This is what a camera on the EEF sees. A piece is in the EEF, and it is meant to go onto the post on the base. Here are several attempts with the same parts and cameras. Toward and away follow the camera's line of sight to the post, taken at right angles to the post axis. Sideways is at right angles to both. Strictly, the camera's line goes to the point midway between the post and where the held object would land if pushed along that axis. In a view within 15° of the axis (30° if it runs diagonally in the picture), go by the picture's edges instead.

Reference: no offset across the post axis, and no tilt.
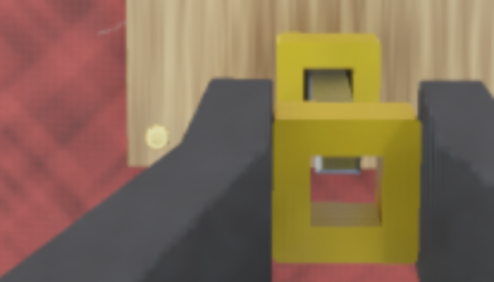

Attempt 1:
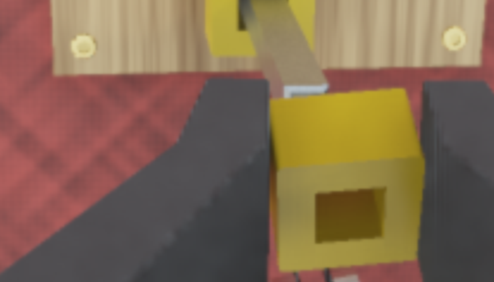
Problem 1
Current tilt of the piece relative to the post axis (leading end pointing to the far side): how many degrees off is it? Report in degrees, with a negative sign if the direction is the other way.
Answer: -19
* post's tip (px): [306, 108]

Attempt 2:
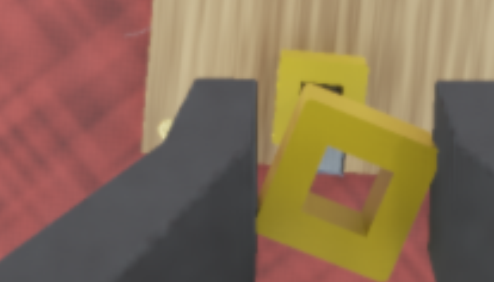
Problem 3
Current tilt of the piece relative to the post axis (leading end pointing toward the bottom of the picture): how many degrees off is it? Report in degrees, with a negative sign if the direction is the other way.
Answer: 0
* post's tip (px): [327, 156]

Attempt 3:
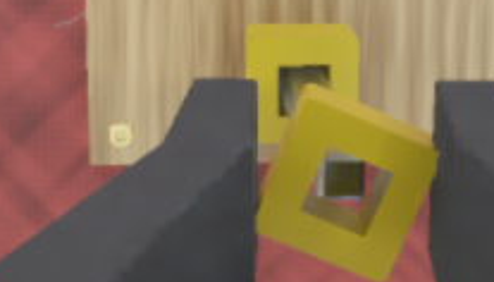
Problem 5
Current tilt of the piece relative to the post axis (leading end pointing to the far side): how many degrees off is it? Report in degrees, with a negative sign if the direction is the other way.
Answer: 5
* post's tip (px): [342, 178]

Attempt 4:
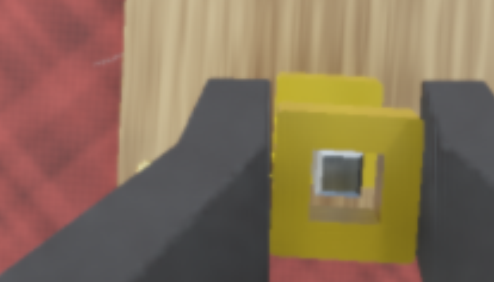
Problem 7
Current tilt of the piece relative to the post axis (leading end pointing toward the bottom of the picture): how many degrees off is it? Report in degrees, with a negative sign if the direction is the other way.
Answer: 0
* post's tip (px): [340, 173]

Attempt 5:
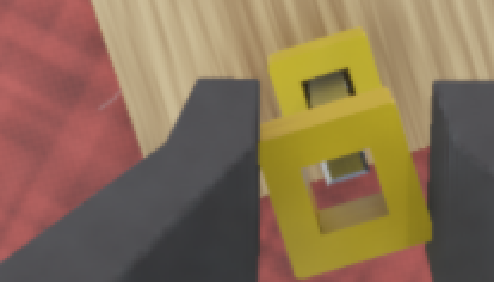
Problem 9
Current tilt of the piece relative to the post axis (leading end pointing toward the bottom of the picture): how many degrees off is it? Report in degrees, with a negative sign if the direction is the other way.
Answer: 0
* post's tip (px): [342, 158]

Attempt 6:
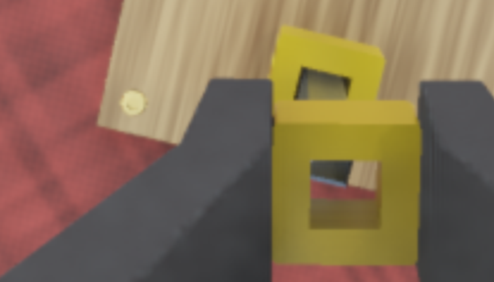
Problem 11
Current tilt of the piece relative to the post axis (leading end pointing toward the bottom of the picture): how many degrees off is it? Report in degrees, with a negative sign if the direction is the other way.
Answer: -3
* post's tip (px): [329, 161]
